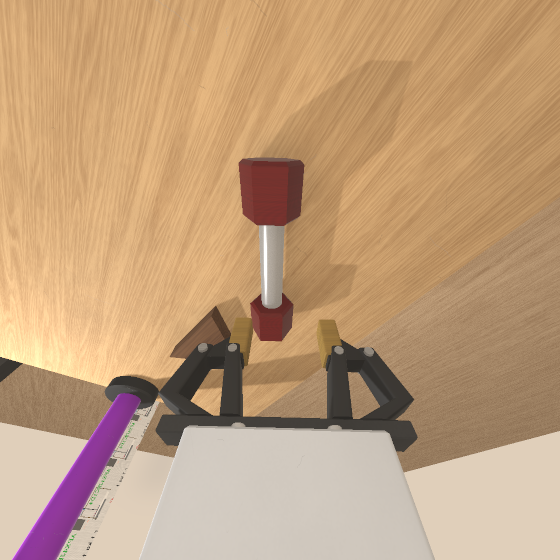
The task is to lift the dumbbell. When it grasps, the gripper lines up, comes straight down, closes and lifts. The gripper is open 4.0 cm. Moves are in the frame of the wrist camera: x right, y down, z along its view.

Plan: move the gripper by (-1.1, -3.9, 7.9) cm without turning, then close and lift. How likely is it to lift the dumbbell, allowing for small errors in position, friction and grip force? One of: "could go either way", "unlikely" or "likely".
unlikely

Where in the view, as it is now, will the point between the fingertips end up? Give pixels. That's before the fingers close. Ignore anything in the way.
(272, 270)

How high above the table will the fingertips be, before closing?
3.2 cm

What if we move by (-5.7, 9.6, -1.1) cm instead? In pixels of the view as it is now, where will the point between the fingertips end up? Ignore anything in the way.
(185, 499)

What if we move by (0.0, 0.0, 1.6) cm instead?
(284, 320)
